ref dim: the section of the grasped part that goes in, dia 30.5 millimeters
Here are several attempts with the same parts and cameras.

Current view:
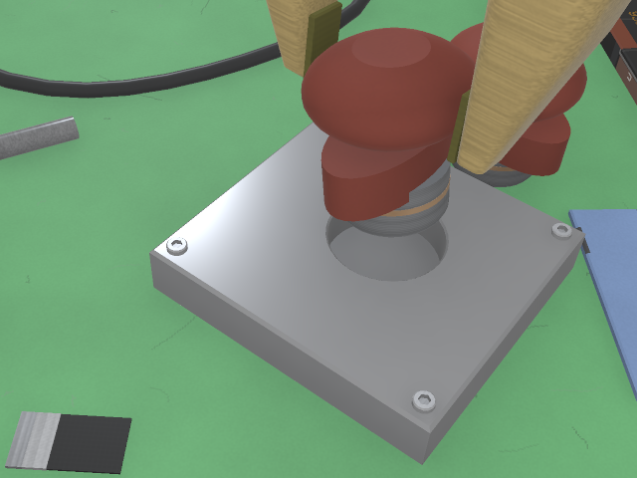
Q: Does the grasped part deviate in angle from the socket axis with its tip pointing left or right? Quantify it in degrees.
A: 7° right
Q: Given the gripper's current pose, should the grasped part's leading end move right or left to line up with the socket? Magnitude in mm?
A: 0.3 mm left
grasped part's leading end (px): [392, 202]
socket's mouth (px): [387, 234]
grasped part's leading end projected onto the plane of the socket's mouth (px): [387, 237]
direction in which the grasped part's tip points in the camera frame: [0.06, 0.75, 0.65]

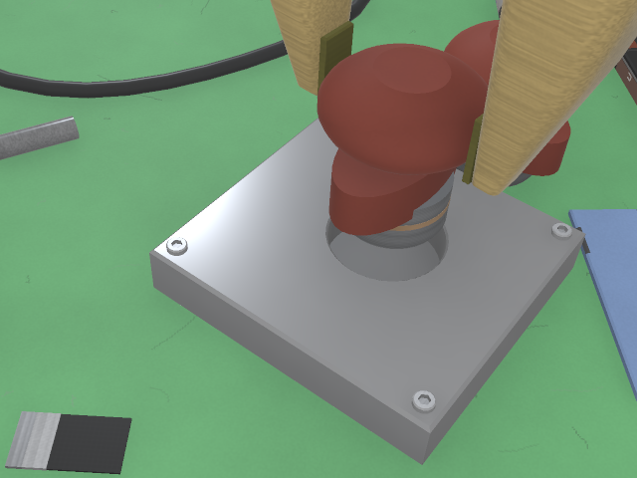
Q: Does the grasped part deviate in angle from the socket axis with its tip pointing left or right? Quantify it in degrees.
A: 0°
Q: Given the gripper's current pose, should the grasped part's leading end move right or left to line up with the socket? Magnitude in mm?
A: 0.2 mm left
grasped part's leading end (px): [391, 211]
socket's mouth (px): [387, 234]
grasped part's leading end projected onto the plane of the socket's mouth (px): [388, 233]
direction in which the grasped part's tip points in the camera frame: [-0.05, 0.69, 0.72]

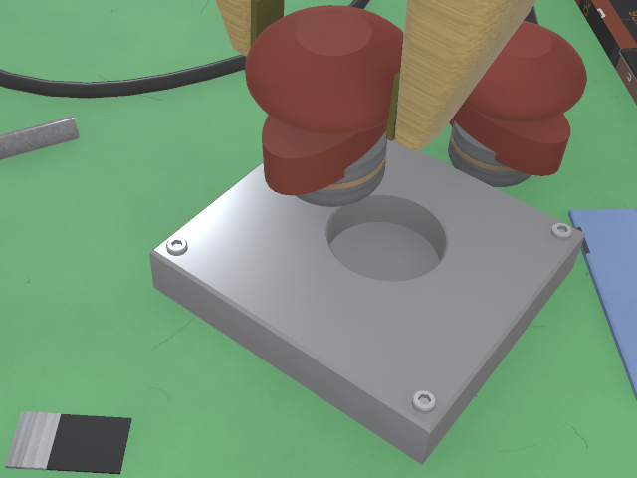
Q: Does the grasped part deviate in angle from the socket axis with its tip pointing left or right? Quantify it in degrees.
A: 2° right
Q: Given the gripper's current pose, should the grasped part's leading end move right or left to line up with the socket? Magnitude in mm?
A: 17.8 mm right
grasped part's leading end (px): [331, 170]
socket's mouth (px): [387, 234]
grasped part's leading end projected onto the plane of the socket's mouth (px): [329, 199]
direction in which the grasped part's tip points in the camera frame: [0.00, 0.66, 0.76]

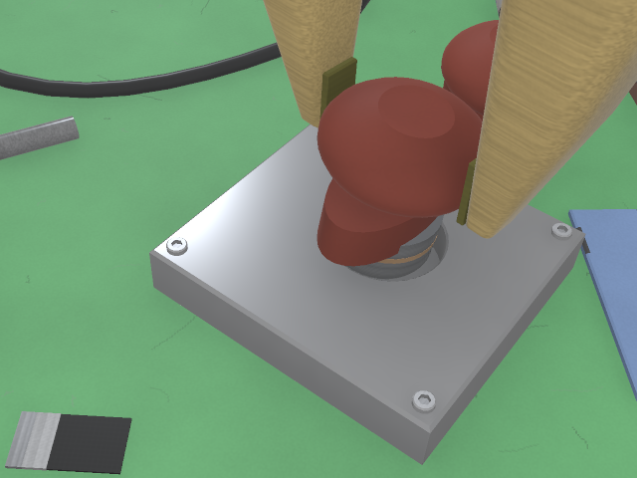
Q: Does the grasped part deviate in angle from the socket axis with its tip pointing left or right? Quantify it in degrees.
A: 6° left
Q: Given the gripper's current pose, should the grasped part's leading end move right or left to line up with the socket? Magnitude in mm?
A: 2.6 mm right
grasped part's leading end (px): [377, 238]
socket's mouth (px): [387, 234]
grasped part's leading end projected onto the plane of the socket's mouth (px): [376, 244]
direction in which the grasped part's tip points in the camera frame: [-0.15, 0.64, 0.75]

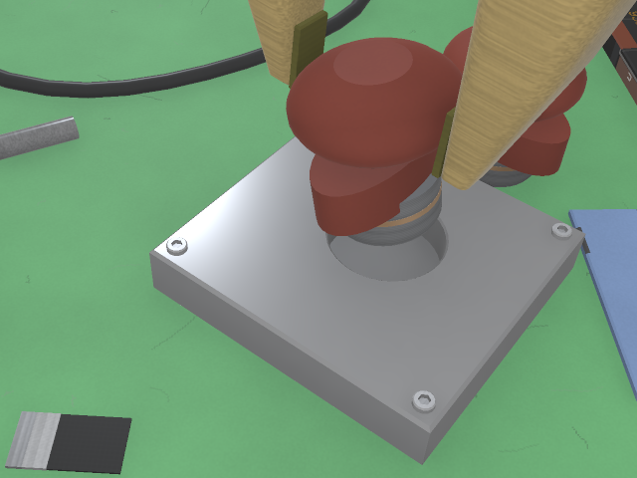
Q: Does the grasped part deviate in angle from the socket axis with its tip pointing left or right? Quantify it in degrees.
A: 10° right
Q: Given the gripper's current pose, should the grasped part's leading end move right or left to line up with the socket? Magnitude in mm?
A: 1.2 mm right
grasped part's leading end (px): [386, 208]
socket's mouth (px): [387, 234]
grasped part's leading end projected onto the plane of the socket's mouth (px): [382, 239]
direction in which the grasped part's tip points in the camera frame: [0.12, 0.71, 0.70]

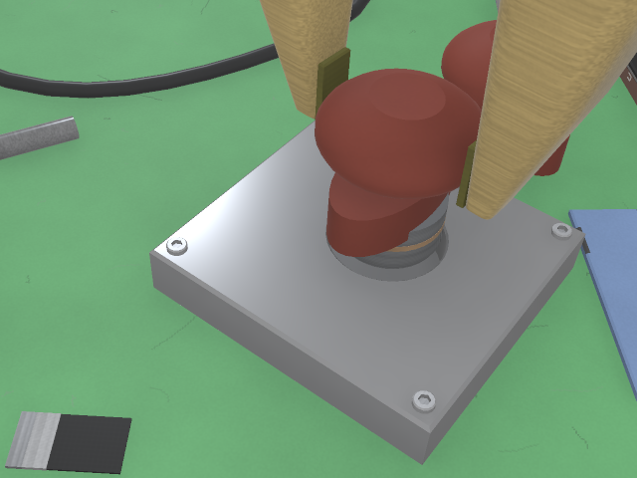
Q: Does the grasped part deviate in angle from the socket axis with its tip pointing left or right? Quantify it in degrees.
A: 0°
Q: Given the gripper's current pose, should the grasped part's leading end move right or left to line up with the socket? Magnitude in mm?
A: 0.0 mm
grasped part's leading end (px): [387, 231]
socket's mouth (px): [387, 234]
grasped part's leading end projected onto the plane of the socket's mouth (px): [387, 234]
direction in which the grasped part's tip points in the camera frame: [-0.05, 0.69, 0.72]

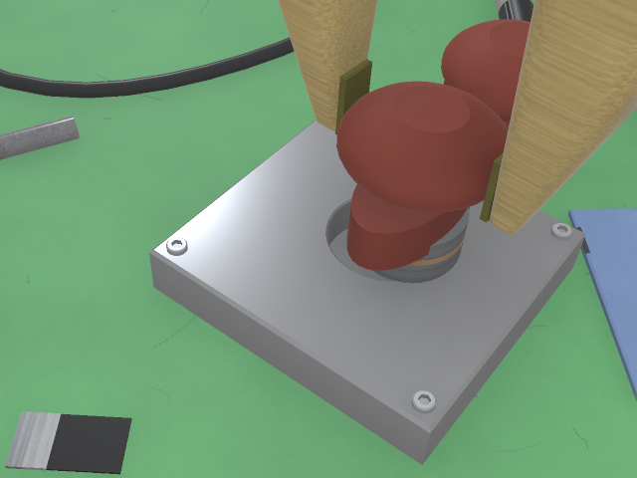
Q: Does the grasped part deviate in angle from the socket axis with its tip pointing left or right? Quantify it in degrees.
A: 1° left
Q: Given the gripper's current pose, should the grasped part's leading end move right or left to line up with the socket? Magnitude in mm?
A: 5.8 mm left
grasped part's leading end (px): [406, 245]
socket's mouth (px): [387, 234]
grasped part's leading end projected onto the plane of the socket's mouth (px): [405, 246]
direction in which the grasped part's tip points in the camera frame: [-0.06, 0.70, 0.71]
